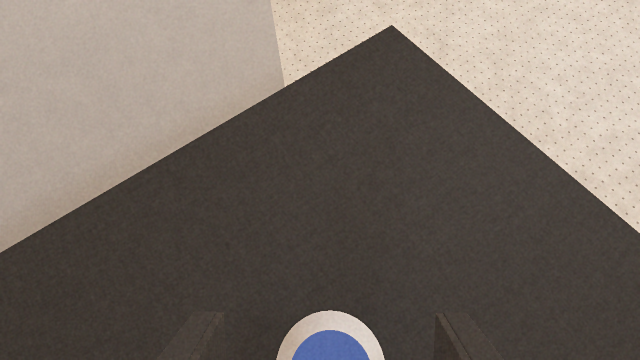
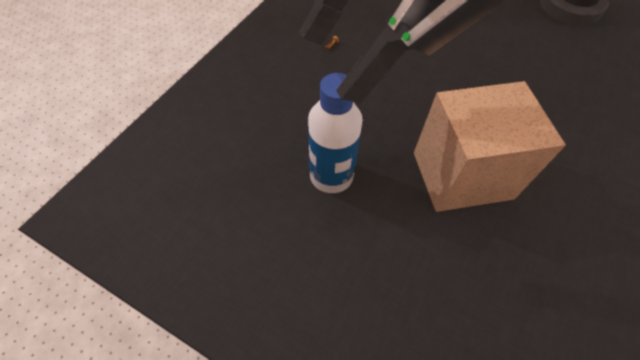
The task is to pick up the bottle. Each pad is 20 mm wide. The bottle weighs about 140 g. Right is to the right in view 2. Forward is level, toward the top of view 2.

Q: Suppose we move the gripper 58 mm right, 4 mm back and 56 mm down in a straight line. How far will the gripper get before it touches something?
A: All the way
